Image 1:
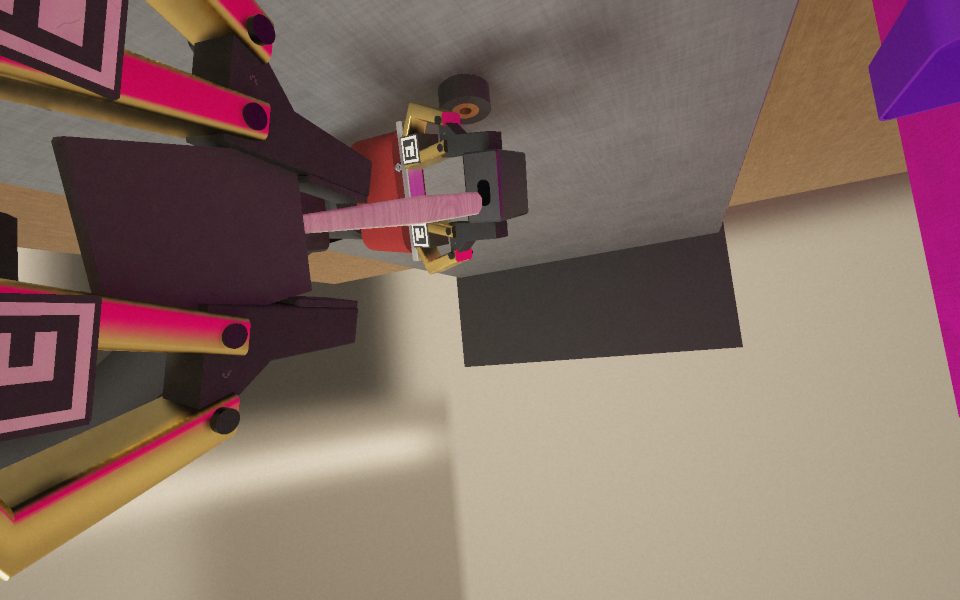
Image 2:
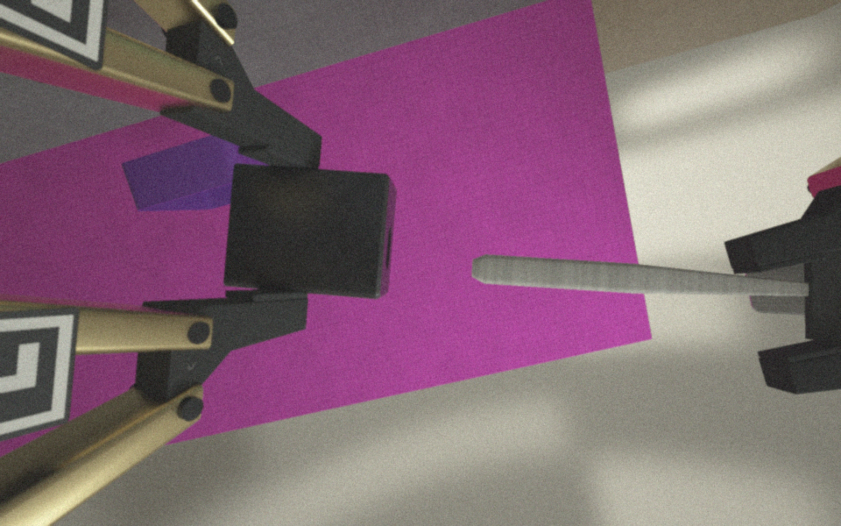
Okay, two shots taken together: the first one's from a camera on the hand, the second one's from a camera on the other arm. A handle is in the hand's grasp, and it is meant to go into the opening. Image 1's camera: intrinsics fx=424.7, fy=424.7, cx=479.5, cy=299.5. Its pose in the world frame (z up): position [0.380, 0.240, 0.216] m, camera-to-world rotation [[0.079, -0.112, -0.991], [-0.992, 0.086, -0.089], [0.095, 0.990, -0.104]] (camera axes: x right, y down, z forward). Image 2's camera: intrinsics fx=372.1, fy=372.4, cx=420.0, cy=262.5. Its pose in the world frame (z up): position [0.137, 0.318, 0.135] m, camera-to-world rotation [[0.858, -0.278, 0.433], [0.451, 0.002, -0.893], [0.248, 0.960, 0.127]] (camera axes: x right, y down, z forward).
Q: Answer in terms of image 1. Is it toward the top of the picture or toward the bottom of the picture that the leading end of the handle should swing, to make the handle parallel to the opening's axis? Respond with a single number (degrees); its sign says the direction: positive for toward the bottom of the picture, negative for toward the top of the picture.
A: -0.9

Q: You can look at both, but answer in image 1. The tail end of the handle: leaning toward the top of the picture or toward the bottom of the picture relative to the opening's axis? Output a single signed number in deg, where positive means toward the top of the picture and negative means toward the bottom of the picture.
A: 0.9

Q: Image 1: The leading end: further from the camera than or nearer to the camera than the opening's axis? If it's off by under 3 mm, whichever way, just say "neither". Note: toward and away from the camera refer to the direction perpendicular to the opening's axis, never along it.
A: nearer

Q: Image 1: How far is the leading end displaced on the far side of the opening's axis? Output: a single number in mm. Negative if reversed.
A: -8.5

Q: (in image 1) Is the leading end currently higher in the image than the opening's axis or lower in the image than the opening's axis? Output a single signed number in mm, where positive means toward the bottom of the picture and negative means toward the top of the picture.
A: 4.2

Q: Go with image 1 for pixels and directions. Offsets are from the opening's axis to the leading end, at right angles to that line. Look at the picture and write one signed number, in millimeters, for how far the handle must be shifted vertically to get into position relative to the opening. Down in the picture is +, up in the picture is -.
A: -4.2 mm

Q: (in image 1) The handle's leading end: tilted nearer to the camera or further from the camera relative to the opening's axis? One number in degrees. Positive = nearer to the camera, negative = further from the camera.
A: -0.4

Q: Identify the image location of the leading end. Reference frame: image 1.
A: [479, 202]

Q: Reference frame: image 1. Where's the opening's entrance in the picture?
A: [483, 192]

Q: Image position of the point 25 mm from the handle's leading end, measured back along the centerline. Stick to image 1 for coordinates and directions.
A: [454, 205]

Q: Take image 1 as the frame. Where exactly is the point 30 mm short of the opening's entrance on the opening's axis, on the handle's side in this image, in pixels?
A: [456, 195]

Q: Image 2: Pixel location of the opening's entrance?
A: [388, 248]

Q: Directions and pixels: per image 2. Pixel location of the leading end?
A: [472, 267]

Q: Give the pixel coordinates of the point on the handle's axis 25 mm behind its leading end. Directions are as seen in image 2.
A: [552, 273]

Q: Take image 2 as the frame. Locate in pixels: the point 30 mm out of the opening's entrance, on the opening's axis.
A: [490, 256]

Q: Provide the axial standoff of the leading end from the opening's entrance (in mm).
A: 25.8

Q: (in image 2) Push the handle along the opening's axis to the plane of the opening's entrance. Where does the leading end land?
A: [391, 261]

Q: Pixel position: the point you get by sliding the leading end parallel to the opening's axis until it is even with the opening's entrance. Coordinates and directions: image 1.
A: [500, 199]

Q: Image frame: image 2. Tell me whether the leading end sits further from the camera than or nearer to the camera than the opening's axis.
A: further

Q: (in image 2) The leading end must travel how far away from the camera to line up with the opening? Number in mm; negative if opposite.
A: -8.6
